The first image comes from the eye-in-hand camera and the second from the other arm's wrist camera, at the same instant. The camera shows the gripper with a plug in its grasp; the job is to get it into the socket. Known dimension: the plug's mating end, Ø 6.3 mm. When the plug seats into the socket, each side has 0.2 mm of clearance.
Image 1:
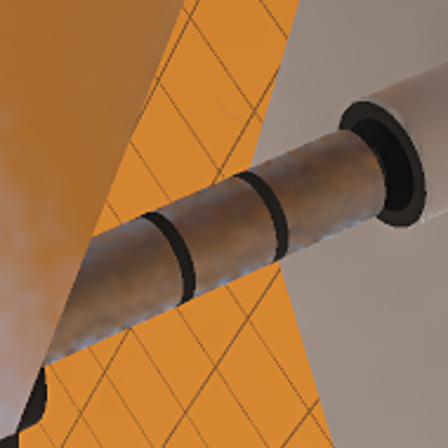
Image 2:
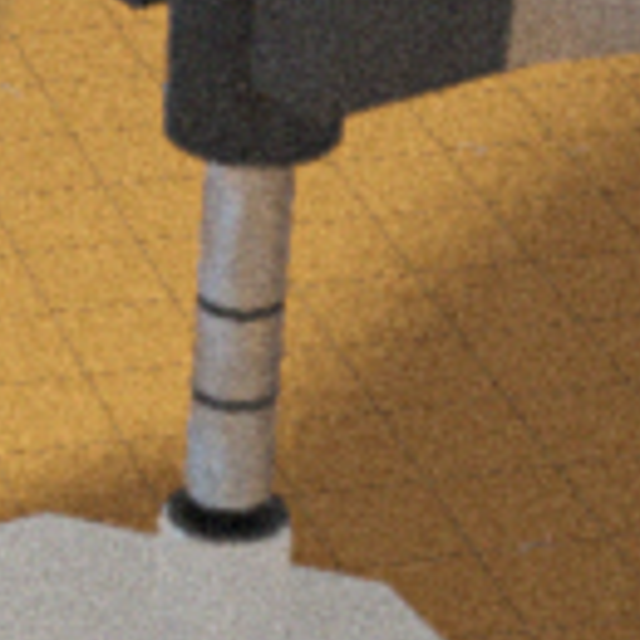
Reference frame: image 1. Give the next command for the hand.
It's lined up and straight, so guide it straight in.
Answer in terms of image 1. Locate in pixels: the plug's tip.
x=366, y=168
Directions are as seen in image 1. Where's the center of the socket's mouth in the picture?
x=381, y=164
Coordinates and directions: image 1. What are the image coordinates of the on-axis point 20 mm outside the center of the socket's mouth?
x=141, y=274
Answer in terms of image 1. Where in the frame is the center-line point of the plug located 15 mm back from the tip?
x=185, y=249
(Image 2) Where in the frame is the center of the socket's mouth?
x=226, y=511
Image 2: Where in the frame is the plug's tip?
x=227, y=496
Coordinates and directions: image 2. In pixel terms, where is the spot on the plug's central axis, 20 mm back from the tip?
x=243, y=256
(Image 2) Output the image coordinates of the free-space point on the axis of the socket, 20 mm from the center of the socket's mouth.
x=245, y=274
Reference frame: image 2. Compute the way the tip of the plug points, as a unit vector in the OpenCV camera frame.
[0.02, 0.84, 0.55]
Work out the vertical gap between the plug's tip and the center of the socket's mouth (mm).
1.2
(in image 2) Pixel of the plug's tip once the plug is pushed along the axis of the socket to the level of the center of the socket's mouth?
x=226, y=510
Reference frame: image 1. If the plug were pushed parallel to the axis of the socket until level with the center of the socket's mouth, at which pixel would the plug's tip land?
x=380, y=162
